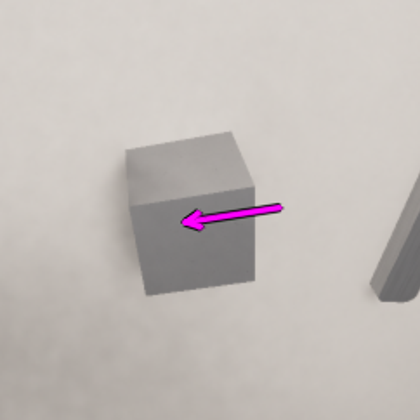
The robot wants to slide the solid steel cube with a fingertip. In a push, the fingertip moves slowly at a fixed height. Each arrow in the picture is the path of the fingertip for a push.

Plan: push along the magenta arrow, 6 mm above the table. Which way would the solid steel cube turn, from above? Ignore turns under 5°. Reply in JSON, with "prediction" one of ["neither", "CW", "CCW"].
{"prediction": "CW"}
